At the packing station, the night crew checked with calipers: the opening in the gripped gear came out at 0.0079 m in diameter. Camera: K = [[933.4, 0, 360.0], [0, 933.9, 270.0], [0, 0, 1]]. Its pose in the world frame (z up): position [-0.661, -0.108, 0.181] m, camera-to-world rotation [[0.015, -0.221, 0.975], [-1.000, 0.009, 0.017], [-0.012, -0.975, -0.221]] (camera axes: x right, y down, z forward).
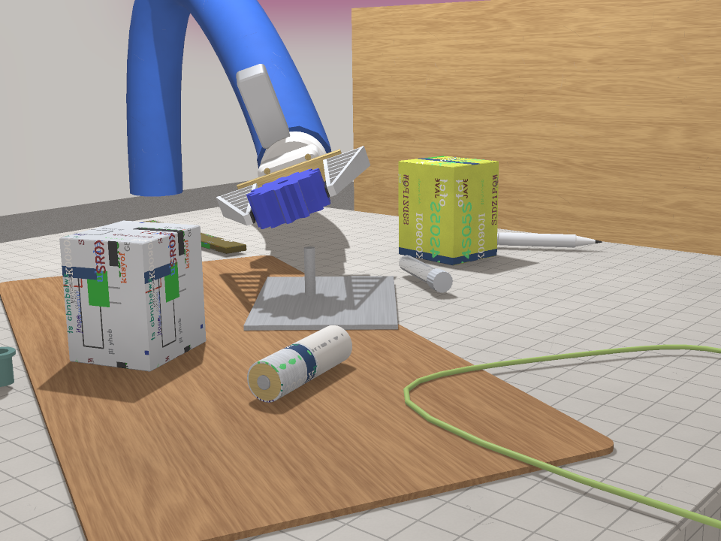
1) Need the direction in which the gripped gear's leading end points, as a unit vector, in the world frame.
[0.04, -0.31, -0.95]
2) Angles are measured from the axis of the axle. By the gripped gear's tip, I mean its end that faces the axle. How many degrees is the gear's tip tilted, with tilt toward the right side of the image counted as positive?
18°
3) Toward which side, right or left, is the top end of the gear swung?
left
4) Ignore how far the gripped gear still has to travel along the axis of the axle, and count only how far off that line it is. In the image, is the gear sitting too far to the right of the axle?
No
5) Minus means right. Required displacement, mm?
-9.3 mm
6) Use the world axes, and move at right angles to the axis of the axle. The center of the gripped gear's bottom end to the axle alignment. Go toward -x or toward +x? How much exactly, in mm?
Hard to tell from this view: somewhere between 3.0 mm -x and 11.0 mm +x. A closer look or another angle would help.
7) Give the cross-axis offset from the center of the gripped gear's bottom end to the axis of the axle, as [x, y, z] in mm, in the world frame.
[0.4, -9.3, 0.0]
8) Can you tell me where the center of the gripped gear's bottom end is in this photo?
x=294, y=214
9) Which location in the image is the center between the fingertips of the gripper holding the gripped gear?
x=289, y=205
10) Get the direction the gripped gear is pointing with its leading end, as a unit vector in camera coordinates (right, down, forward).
[0.32, 0.91, 0.25]
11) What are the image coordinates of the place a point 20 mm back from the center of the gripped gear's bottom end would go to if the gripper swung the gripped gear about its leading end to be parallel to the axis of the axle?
x=294, y=185
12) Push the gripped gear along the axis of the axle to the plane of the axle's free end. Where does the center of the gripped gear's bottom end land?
x=295, y=247
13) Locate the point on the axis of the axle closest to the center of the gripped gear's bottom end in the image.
x=308, y=214
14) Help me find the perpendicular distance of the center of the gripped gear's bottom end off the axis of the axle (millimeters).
9.3 mm
